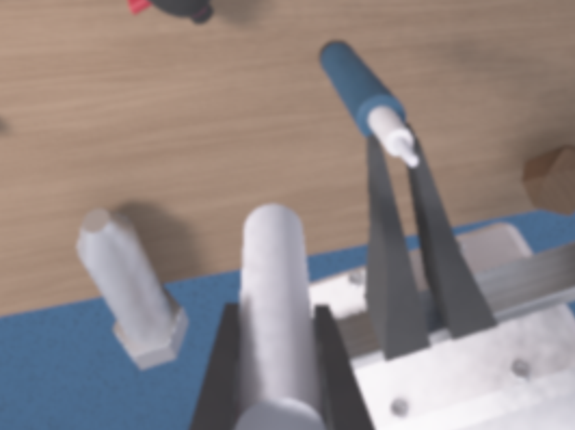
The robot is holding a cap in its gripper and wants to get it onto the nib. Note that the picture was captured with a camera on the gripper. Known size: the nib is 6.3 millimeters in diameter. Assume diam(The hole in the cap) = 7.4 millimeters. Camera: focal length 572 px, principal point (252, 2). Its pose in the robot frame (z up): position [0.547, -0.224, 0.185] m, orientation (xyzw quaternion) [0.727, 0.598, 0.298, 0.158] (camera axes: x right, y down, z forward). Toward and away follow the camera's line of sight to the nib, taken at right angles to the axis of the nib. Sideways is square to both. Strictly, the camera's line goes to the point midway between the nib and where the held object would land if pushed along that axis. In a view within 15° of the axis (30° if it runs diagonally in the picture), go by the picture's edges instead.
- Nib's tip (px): (412, 161)
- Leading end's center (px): (273, 229)
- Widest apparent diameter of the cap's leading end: 57 px
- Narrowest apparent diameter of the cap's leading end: 52 px
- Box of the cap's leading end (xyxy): [244, 203, 302, 255]
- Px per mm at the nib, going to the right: 5.2
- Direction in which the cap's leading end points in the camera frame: [0.01, -0.20, 0.98]
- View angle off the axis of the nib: 30 degrees
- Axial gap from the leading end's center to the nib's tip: 0.3 cm
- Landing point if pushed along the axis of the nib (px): (272, 221)
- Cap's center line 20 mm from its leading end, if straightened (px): (283, 300)
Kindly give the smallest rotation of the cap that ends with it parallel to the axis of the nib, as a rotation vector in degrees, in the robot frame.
[-3, -1, -2]
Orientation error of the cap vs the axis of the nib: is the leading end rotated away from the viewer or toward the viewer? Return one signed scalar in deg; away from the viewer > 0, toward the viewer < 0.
-1
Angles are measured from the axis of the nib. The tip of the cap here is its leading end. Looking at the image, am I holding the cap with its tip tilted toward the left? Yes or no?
No
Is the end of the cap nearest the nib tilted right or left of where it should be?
right
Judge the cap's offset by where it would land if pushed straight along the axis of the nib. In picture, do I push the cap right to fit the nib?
Yes
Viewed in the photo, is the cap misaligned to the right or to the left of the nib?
Left
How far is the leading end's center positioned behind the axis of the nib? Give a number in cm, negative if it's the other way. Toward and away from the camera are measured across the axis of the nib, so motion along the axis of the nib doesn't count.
0.1
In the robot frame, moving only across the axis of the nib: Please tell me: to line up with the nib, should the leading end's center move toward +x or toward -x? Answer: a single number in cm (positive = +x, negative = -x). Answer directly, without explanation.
-0.7
